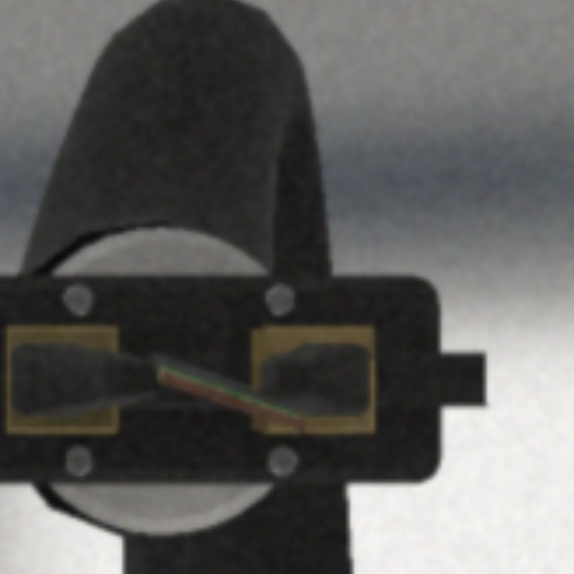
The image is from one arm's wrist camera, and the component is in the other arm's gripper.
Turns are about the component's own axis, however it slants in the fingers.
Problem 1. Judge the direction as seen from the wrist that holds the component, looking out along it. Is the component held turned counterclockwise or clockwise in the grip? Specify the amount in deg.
counterclockwise, 19 deg
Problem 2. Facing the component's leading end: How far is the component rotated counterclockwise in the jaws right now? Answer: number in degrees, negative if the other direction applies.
-19
